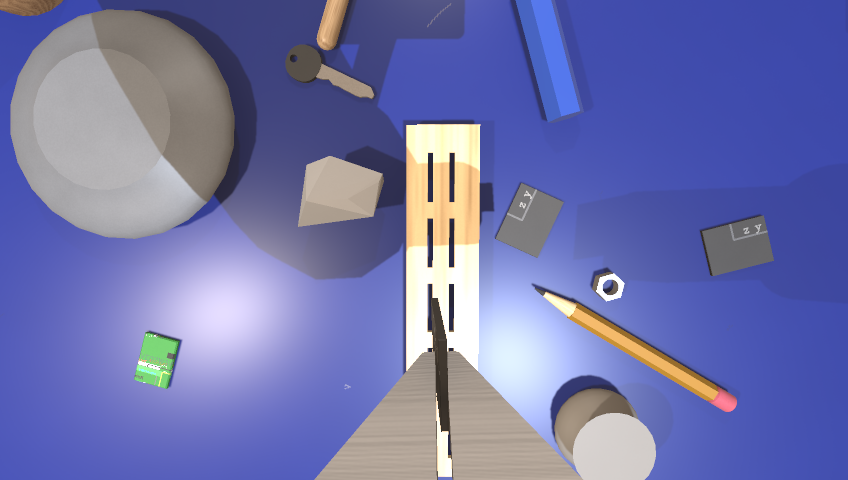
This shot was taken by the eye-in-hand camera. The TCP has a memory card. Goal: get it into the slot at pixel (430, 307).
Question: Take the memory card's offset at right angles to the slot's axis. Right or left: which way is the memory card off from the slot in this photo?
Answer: It's off to the right.
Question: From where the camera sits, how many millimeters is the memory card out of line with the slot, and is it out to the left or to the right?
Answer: 2.8 mm, to the right
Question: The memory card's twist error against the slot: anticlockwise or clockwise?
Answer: The twist error is anticlockwise.
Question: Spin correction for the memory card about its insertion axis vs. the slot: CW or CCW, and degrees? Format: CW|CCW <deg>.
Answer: CW 2.3
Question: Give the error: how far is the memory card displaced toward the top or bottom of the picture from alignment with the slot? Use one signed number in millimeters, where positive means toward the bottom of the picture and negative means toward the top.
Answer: -9.6 mm
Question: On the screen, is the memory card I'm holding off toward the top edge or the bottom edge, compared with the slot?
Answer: top
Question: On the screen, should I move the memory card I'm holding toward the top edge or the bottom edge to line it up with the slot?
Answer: bottom
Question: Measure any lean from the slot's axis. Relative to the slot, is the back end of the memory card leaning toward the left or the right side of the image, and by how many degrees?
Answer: Toward the right side, 3.6 degrees
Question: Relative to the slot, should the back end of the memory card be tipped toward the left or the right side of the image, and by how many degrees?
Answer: Toward the left side, 3.6 degrees
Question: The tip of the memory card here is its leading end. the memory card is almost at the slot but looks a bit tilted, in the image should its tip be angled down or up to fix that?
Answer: its tip should be angled down.
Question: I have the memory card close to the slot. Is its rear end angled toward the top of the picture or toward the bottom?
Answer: Bottom
